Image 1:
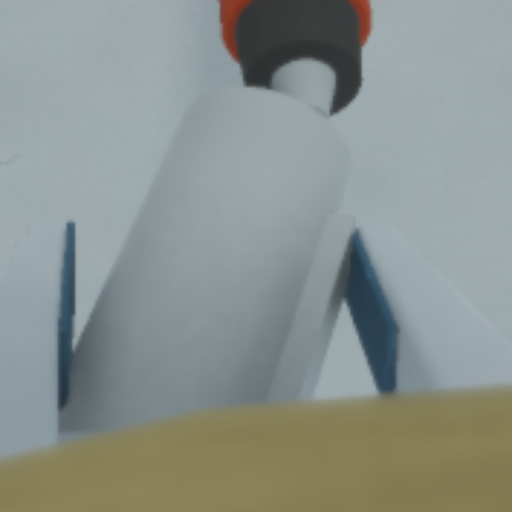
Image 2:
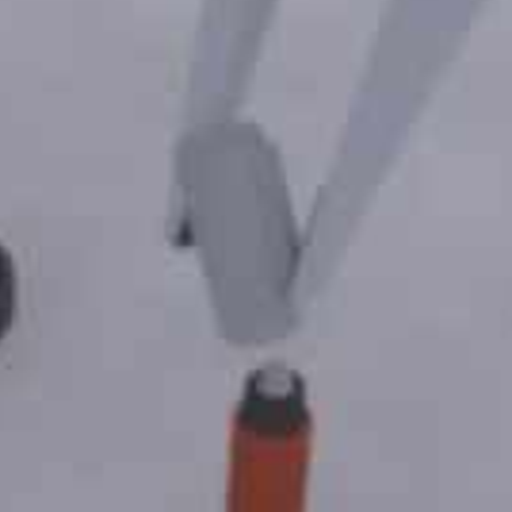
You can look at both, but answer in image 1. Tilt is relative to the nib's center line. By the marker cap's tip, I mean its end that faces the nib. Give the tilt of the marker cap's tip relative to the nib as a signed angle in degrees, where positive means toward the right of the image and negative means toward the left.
+19.4°
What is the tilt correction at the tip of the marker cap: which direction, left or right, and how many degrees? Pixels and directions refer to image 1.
Left, 19.4°
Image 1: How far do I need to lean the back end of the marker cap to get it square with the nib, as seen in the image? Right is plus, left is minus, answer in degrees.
19.4°
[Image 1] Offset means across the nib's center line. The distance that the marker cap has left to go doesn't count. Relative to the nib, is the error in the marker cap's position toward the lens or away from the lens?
Toward the lens
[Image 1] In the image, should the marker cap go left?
No
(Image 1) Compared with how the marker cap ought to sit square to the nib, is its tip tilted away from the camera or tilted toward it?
Away from the camera
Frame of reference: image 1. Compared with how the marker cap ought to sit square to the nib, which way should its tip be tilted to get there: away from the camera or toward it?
Toward it
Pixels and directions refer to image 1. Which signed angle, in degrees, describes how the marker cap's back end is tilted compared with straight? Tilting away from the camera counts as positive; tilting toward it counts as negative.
-4.0°
